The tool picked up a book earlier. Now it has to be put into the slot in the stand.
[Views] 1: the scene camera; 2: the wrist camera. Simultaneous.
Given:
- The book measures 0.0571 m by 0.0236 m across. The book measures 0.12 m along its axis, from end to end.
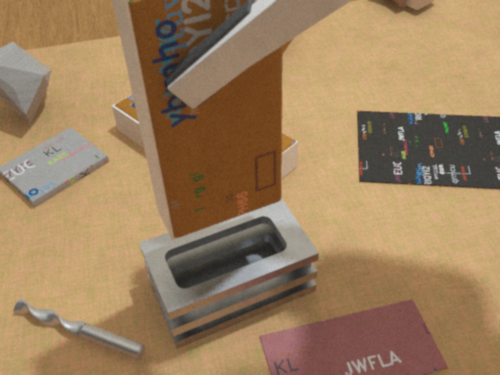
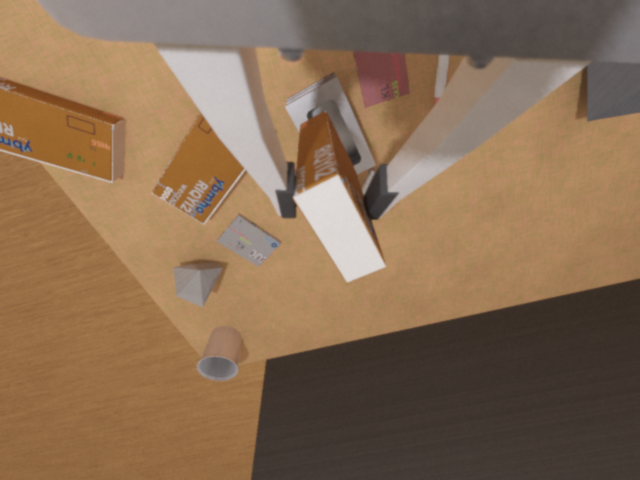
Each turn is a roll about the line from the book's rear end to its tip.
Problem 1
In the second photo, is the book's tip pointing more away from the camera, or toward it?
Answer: away
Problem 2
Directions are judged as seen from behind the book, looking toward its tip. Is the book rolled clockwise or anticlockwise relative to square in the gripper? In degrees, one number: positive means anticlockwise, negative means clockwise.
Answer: 30
